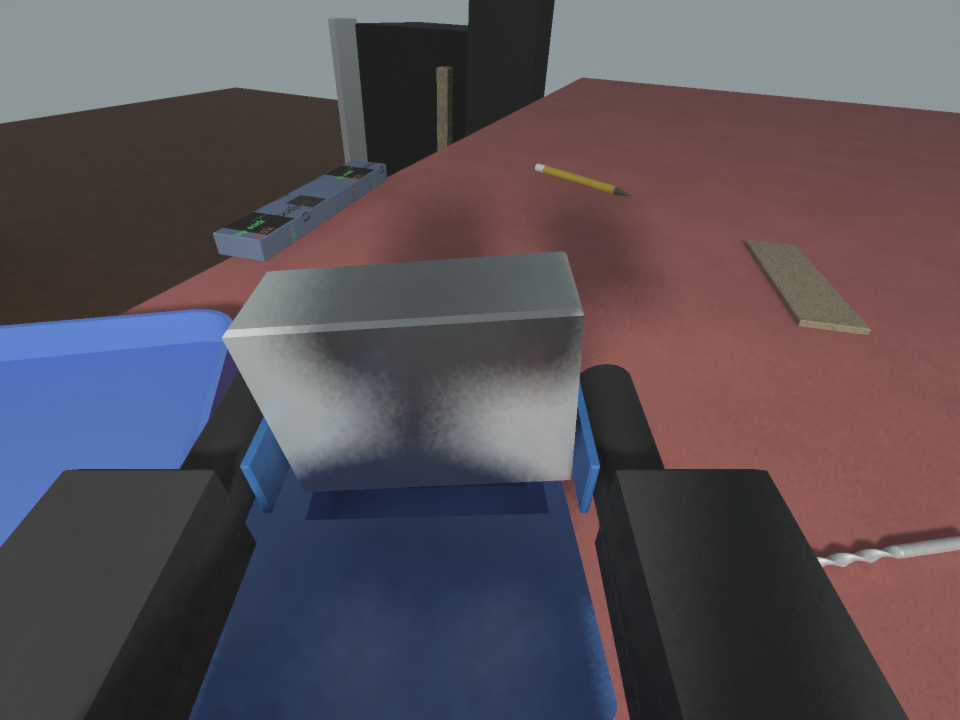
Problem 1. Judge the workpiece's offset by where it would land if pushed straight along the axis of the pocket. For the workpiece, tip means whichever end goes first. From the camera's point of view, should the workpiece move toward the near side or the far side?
Toward the far side.
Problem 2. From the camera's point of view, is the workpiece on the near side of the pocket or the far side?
The near side.
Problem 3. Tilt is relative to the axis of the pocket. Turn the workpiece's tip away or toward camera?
toward
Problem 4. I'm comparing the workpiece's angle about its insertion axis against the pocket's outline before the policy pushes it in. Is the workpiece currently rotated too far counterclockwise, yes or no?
No.
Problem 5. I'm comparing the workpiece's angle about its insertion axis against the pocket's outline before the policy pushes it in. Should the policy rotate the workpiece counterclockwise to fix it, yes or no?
Yes.
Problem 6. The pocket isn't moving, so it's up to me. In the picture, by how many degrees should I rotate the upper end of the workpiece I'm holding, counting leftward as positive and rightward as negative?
-7°
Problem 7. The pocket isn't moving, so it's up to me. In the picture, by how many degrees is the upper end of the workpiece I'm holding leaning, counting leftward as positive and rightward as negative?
7°
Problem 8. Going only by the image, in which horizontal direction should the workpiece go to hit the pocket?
Leftward
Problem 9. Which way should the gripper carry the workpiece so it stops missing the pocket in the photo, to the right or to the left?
It should carry it to the left.
